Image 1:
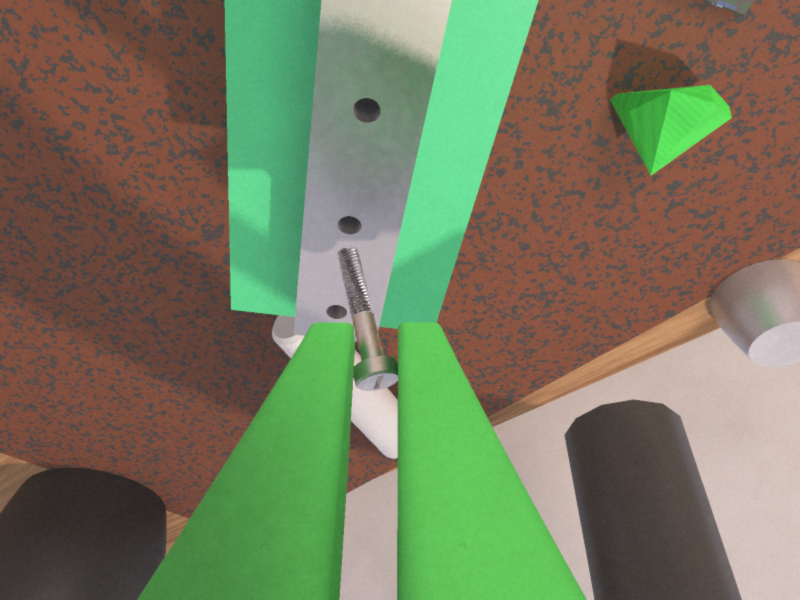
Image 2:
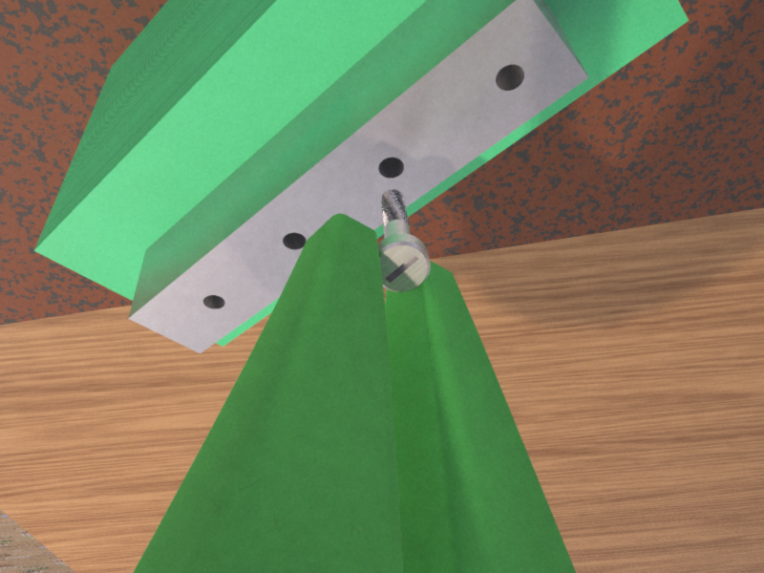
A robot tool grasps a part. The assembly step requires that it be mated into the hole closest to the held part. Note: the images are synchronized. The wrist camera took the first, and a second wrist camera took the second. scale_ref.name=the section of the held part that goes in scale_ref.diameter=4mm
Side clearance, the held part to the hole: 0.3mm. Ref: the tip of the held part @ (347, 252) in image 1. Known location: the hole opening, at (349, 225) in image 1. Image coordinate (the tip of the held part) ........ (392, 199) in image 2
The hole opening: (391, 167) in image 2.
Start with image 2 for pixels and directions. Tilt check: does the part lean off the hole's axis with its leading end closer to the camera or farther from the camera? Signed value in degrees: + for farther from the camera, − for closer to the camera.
20

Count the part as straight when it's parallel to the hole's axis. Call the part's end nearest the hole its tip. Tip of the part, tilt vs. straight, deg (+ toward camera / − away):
-20°
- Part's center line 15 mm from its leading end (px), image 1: (364, 323)
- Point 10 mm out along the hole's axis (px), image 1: (346, 261)
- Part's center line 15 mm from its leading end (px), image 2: (397, 235)
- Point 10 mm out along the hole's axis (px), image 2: (396, 204)
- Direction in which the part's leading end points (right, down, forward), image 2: [-0.03, -0.47, 0.88]
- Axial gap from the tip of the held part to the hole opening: 8.1 mm
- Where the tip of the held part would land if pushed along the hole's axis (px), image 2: (388, 169)
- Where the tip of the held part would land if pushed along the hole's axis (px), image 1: (350, 223)
